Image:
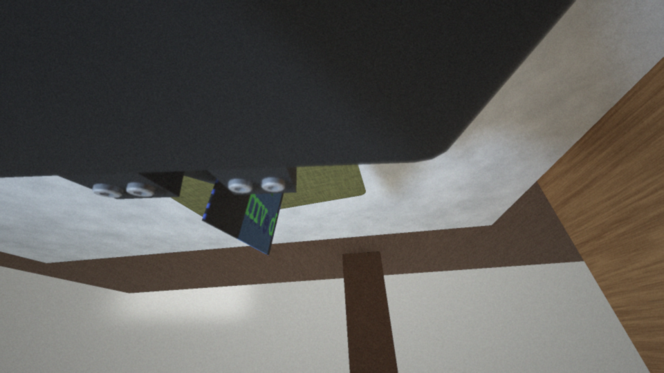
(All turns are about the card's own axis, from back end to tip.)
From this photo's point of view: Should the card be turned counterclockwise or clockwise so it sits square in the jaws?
counterclockwise
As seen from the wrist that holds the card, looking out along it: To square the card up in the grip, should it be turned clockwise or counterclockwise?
counterclockwise
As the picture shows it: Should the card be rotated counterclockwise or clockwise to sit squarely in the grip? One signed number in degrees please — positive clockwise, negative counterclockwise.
-10.7
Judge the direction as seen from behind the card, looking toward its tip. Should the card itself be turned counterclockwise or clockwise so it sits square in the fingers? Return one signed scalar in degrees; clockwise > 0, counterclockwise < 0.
-10.7
